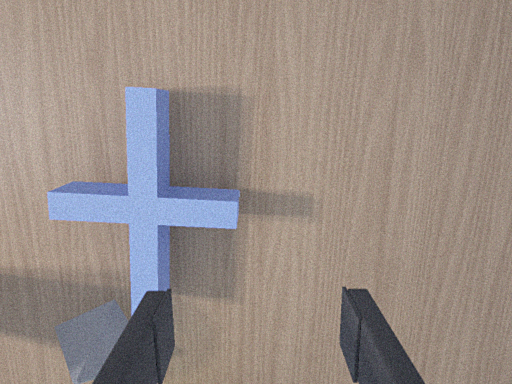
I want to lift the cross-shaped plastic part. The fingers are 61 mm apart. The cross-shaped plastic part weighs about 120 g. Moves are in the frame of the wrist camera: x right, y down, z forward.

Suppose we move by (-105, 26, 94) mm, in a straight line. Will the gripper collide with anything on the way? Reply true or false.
false

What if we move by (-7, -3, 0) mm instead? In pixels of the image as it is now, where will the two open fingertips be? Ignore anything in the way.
(153, 309) and (320, 307)
